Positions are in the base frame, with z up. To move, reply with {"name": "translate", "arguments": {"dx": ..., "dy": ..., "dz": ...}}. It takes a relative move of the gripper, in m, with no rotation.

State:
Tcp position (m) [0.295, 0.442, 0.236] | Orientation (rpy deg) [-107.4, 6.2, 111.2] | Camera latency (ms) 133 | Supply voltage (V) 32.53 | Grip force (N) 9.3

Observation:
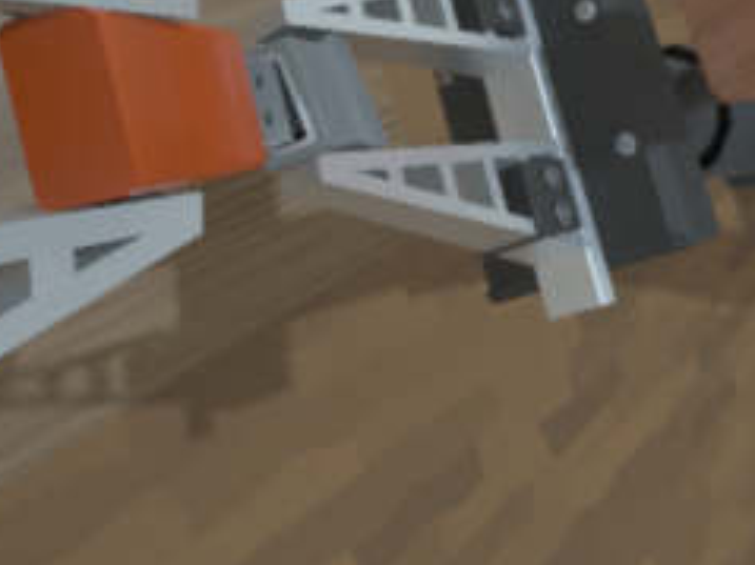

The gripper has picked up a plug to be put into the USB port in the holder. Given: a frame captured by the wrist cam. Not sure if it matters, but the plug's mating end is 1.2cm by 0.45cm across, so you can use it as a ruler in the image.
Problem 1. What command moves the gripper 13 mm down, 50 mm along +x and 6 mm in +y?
{"name": "translate", "arguments": {"dx": 0.050, "dy": 0.006, "dz": -0.013}}
